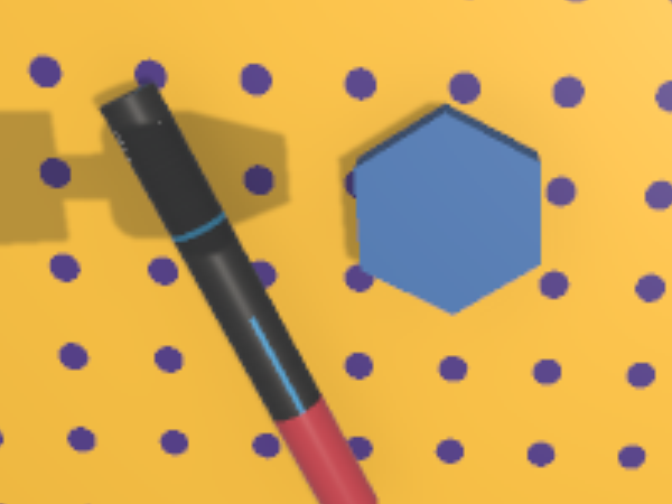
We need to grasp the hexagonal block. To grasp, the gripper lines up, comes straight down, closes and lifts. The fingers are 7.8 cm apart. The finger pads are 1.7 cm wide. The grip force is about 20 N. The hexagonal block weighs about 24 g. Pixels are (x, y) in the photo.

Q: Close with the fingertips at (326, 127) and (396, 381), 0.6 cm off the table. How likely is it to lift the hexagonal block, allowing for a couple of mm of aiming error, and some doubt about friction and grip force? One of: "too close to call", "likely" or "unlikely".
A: too close to call
